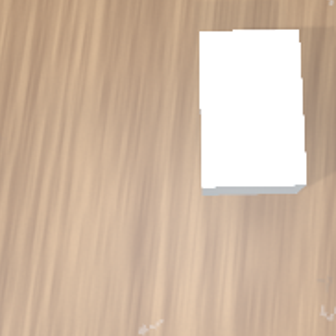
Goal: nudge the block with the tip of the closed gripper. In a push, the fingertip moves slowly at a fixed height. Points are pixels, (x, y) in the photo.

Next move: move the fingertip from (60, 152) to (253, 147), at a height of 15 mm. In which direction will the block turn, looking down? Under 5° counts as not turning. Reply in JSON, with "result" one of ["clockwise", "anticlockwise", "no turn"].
{"result": "anticlockwise"}
